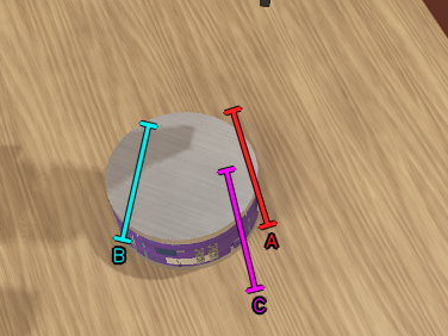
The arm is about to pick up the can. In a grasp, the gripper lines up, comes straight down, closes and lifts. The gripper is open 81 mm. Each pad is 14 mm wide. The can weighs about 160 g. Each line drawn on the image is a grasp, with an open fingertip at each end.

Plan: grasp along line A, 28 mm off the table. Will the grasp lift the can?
No.
